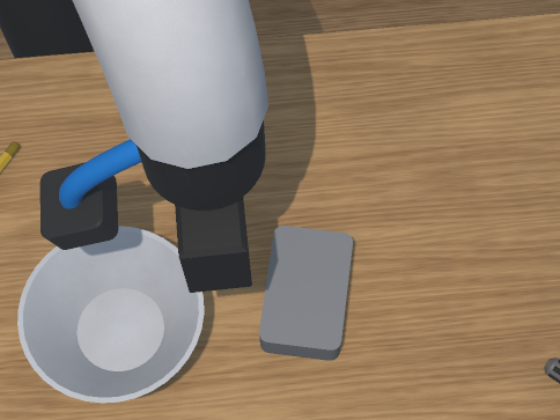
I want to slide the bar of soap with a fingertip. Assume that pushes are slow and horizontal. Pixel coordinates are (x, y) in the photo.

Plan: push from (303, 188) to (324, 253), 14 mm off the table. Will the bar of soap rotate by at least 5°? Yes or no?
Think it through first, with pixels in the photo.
In the photo, it goes mostly down.
The center of mass is at (306, 292).
The push's line passes right of the center of mass.
Pushing down, right of the center of mass, turns it clockwise.
Answer: Yes
